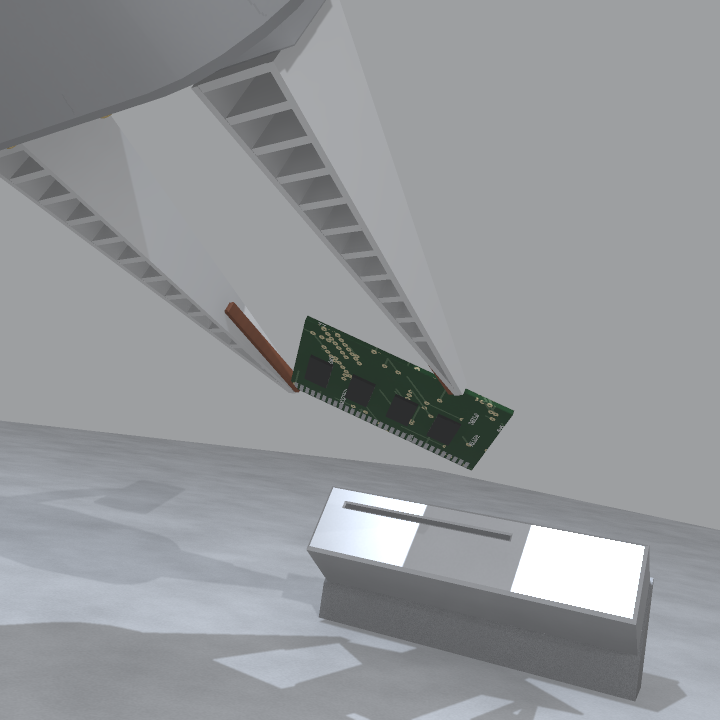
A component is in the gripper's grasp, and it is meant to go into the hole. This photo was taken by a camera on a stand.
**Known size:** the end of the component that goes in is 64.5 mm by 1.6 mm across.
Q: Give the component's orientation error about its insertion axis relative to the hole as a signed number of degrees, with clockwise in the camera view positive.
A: 3°
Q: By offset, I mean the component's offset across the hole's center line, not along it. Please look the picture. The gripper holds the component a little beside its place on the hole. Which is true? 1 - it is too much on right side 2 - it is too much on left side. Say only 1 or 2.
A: 2
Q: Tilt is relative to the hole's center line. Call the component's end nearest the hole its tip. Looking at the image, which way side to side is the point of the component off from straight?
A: Left
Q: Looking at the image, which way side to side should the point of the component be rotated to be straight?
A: Right
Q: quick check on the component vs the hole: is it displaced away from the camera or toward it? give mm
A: away from the camera, 4 mm
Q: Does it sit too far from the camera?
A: Yes.
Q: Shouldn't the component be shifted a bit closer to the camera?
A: Yes
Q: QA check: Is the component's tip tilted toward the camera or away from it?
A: The tip is tilted 17° away from the camera.
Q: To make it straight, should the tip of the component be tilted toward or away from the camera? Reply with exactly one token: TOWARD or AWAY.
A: TOWARD
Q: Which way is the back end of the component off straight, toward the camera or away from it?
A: Toward the camera, by 17°.
